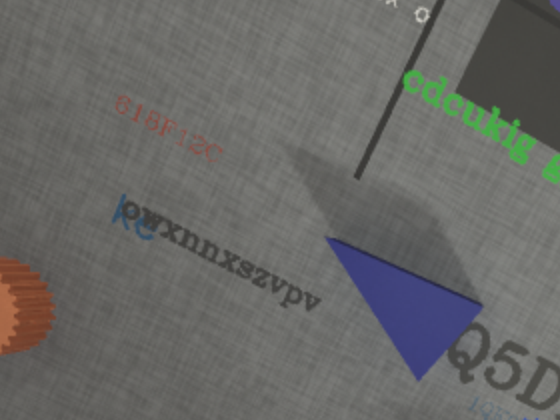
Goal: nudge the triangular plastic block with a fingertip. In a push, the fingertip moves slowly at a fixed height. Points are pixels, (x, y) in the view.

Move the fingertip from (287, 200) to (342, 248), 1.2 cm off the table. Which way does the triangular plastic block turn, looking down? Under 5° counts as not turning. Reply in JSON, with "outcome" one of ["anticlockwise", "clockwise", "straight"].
{"outcome": "straight"}
